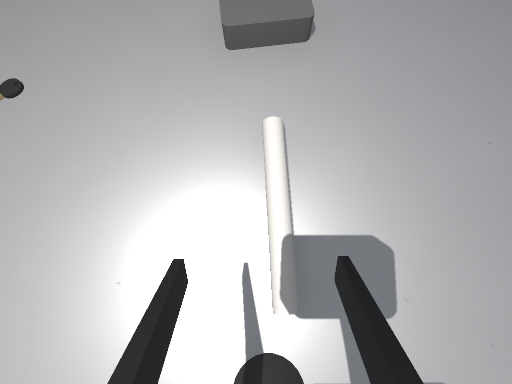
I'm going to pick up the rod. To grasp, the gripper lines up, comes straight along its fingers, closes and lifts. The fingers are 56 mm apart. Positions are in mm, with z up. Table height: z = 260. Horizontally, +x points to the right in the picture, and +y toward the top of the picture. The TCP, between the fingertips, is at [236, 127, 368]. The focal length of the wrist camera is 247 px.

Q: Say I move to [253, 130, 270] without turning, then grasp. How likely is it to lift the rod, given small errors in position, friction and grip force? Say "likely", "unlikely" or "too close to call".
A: likely

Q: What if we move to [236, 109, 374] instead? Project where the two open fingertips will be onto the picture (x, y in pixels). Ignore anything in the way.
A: [175, 327] and [346, 325]
